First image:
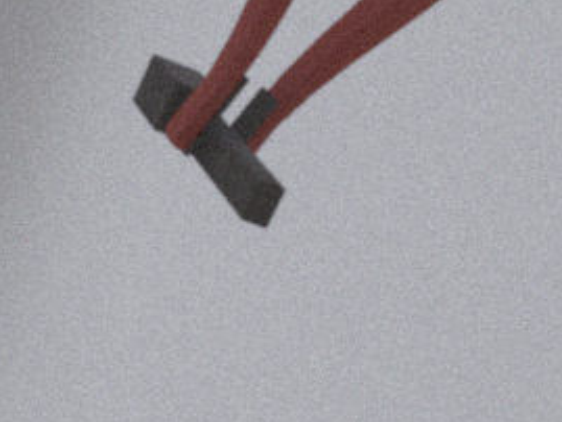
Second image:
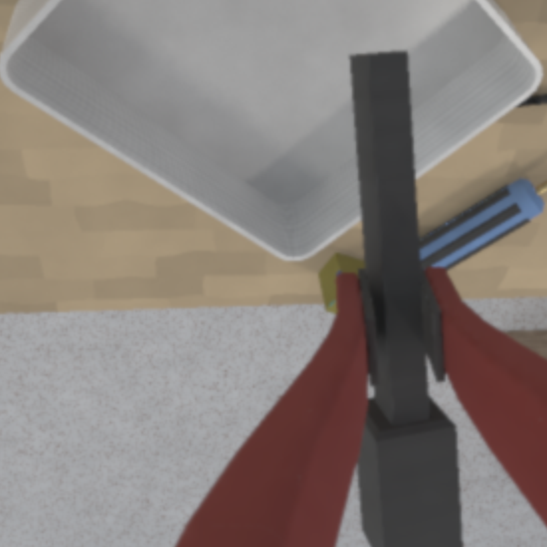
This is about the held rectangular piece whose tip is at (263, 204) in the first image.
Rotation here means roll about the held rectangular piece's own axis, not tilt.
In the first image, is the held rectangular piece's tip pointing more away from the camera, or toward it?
Toward
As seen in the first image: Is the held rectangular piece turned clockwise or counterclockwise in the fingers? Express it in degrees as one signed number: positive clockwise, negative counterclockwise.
-14
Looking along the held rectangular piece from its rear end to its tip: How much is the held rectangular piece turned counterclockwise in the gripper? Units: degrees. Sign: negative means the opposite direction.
-14
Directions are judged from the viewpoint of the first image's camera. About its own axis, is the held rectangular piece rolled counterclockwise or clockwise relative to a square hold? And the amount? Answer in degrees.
Counterclockwise, 14°
